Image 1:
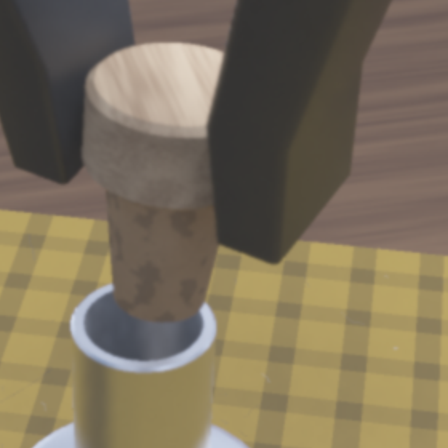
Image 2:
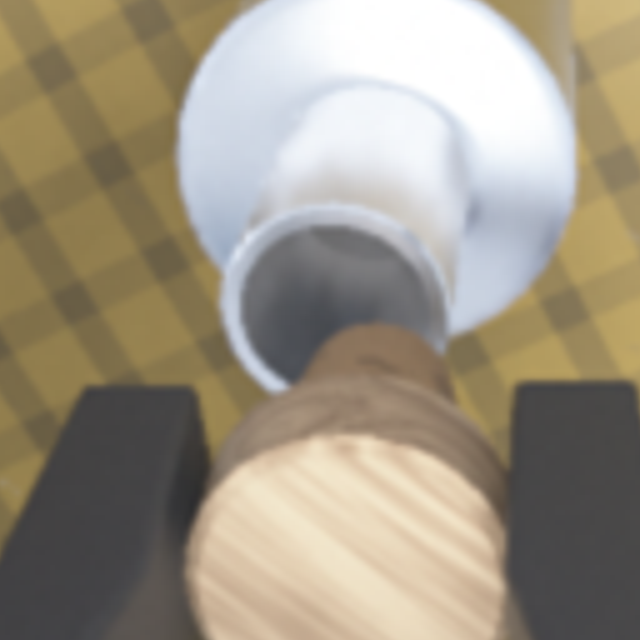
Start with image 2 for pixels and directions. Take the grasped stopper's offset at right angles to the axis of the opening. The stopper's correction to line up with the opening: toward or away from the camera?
Toward
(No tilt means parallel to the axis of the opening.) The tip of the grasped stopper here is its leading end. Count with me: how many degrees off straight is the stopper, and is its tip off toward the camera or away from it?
4 degrees, away from the camera.
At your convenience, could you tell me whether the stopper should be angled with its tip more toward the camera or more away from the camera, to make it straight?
Toward
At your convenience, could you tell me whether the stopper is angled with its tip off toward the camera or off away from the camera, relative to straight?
Away
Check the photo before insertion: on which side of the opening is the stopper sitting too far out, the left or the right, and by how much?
The right, 5 mm
